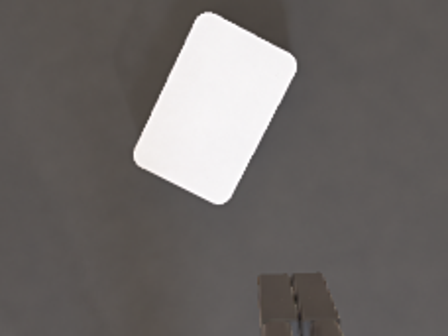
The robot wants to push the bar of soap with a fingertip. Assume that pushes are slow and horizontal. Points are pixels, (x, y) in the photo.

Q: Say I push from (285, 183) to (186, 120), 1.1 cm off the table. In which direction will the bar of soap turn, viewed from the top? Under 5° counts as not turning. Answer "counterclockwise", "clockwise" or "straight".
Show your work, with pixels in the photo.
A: In the photo, it goes mostly left.
The center of mass is at (215, 110).
The push's line passes below the center of mass.
Pushing left, below the center of mass, turns it clockwise.
Answer: clockwise
